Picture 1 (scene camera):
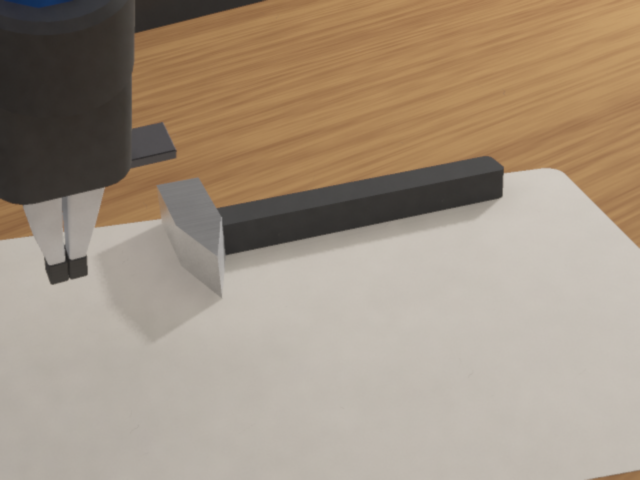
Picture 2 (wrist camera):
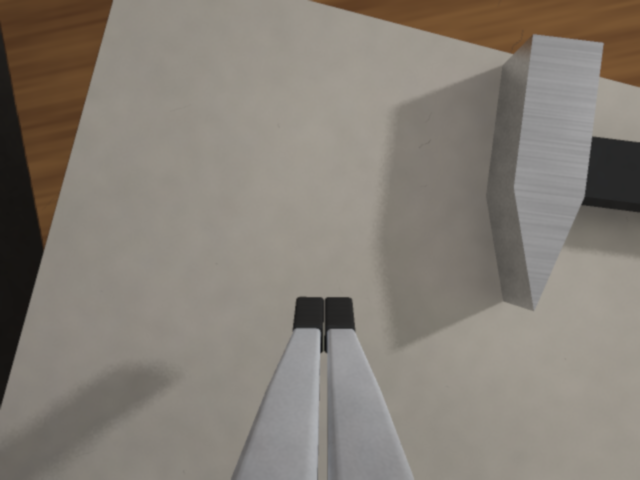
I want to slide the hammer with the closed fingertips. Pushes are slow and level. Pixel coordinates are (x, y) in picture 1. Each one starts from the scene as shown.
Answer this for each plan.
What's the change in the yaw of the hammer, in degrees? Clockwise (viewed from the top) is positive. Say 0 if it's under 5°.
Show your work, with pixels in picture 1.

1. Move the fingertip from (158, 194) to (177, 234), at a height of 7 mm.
Center of mass: (213, 226)
Looking along the push, its line passes 20 mm right of the center of mass.
Pushing on the right turns it counterclockwise.
Answer: -20

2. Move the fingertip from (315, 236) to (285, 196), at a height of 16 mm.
Center of mass: (213, 226)
Looking along the push, its line passes 49 mm right of the center of mass.
Pushing on the right turns it counterclockwise.
Answer: -30

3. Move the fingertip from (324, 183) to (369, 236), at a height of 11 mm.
Center of mass: (213, 226)
Looking along the push, its line passes 79 mm left of the center of mass.
Pushing on the left turns it clockwise.
Answer: 39

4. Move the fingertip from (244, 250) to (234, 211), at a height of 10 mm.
Center of mass: (213, 226)
Looking along the push, its line passes 15 mm right of the center of mass.
Pushing on the right turns it counterclockwise.
Answer: -25

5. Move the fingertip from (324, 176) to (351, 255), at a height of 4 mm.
Center of mass: (213, 226)
Looking along the push, its line passes 75 mm left of the center of mass.
Pushing on the left turns it clockwise.
Answer: 47

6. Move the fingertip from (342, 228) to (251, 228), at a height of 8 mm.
Center of mass: (213, 226)
Looking along the push, its line passes 6 mm right of the center of mass.
Pushing on the right turns it counterclockwise.
Answer: -19
